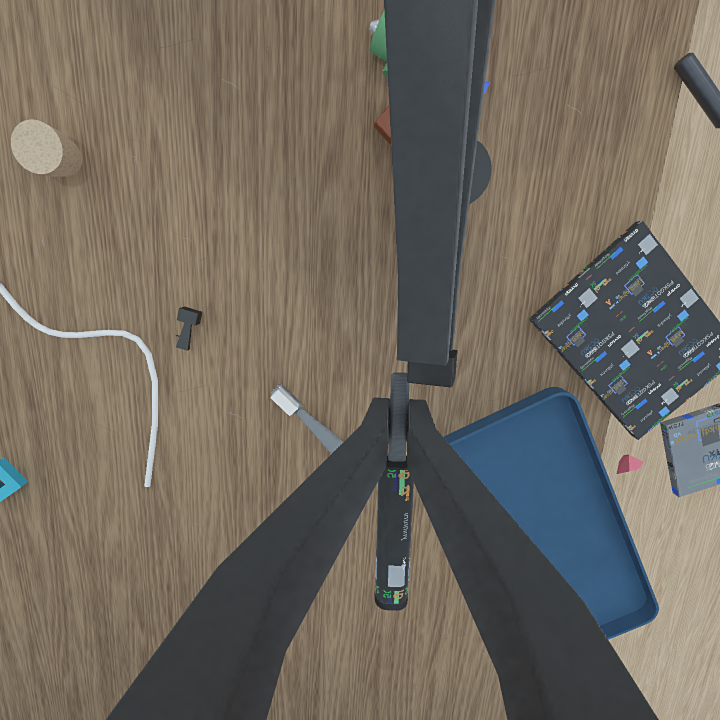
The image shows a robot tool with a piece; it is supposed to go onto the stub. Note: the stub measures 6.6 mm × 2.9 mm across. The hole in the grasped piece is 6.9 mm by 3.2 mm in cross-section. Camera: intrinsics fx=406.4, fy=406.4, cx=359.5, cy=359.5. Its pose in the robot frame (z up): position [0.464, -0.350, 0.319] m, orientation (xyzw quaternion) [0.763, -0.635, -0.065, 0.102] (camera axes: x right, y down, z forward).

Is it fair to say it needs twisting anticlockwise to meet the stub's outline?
Yes
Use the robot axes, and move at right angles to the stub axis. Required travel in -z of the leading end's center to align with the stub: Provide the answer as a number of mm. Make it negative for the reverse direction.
8
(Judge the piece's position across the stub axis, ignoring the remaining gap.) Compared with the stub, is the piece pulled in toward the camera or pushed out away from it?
Pulled in
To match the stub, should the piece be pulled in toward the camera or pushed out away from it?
Pushed out
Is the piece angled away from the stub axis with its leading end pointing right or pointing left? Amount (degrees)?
0°
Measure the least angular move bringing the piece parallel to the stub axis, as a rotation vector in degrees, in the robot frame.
[1, -3, 0]
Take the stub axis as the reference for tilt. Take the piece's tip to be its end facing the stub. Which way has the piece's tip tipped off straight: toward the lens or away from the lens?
Toward the lens, by 3°.
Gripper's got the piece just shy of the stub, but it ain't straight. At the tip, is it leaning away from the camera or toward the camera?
Toward
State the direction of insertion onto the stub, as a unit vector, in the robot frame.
[-0.98, -0.18, -0.08]
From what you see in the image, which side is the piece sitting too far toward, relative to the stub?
The right
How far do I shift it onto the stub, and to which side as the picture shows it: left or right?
10 mm to the left
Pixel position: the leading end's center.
(431, 380)
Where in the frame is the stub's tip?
(400, 373)
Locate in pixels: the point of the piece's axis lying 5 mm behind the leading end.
(432, 365)
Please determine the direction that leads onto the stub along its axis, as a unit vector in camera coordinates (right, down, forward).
[-0.01, 0.95, 0.32]
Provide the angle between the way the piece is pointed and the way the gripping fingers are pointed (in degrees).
3
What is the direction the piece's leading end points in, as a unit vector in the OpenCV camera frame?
[-0.01, 0.96, 0.27]
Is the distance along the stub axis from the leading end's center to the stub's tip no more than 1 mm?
yes
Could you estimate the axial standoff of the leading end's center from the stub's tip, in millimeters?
0
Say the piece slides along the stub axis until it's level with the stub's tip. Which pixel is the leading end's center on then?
(431, 381)
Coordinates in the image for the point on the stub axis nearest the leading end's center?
(400, 372)
